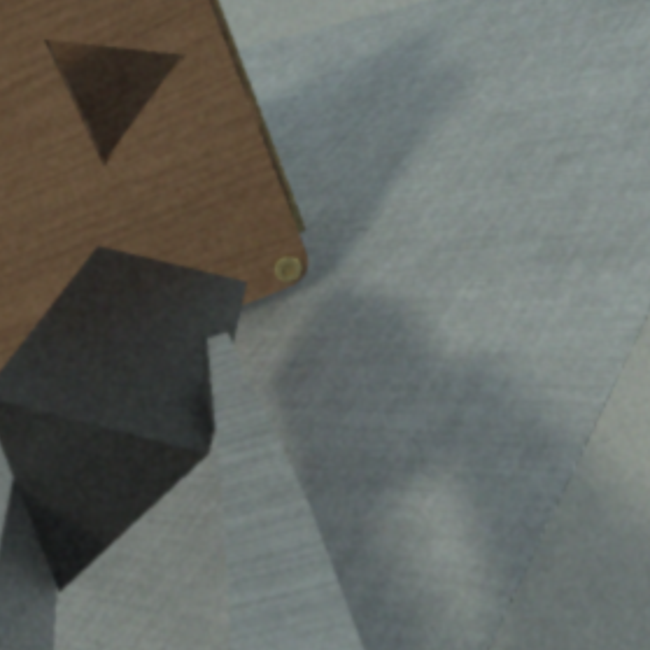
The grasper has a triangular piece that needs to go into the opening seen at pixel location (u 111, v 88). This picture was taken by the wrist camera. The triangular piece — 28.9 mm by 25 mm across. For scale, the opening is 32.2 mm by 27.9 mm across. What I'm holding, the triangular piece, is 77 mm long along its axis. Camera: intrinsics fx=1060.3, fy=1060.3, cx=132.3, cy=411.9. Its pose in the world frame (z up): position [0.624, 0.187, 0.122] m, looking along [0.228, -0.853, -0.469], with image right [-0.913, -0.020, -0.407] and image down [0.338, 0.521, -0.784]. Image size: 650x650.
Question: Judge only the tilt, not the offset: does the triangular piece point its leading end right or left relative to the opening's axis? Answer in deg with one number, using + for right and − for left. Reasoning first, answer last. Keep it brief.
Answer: Leading end at (162, 304)
50 mm back along its center line: (118, 403)
If it were straight, that would be at (164, 449)
The difference has a component of 48.6 px left
At about 6.7 px/mm, that's 48.6 / 6.7 = 7.3 mm
Its back end leans asin(7.3 / 50) = 8° that way, so its leading end points right
Answer: 8
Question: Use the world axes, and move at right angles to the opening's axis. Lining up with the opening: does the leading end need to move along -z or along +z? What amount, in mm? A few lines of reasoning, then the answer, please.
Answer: Move right ≈ -13.2 mm, along [-0.89, 0.00, -0.45]
Move farther from the camera ≈ -23.9 mm, along [0.45, 0.00, -0.89]
z: -13.2 × -0.45 + -23.9 × -0.89 = 27.2 mm
Answer: 27.2 mm +z
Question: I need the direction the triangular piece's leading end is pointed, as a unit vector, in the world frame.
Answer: [-0.07, -0.98, -0.19]
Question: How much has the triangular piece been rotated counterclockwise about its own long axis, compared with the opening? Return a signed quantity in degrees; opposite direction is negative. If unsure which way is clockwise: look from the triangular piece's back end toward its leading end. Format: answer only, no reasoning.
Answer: -5
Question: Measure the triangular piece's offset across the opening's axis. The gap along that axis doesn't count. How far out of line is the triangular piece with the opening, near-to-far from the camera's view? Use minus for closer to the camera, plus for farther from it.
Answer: +23.9 mm
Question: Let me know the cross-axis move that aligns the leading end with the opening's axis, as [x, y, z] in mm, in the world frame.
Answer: [0.9, 0.0, 27.3]
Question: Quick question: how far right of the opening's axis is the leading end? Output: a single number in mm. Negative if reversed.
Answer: 13.2
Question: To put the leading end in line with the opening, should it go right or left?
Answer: left
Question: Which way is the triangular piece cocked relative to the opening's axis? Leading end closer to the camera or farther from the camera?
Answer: farther
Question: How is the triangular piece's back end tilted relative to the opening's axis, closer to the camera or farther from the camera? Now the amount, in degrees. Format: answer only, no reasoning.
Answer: 8° closer
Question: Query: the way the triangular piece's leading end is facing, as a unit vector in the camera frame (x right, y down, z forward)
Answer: [0.16, -0.38, 0.91]
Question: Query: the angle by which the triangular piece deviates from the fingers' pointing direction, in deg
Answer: 14
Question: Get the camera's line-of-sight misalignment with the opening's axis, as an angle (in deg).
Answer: 15
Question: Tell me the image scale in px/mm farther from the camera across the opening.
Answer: 4.4
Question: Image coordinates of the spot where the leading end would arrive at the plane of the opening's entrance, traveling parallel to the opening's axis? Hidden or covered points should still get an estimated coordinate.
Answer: (161, 192)
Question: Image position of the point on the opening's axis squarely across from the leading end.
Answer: (98, 179)
